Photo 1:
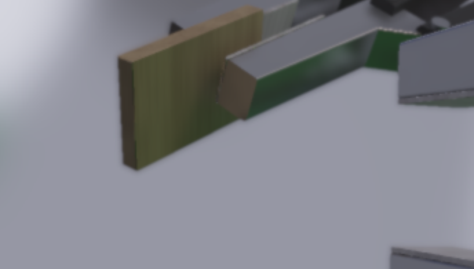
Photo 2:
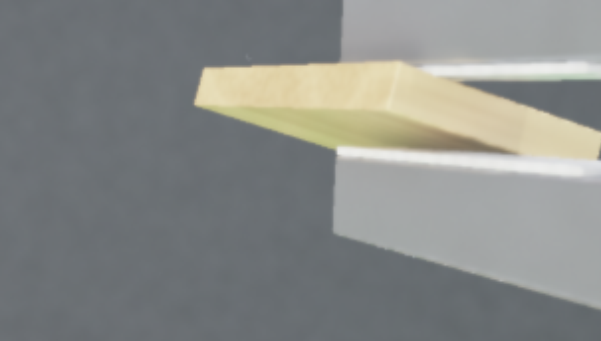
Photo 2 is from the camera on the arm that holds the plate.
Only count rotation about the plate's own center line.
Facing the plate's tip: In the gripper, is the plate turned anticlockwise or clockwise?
anticlockwise
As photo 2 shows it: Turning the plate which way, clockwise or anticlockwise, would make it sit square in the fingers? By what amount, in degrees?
anticlockwise, 14.3°
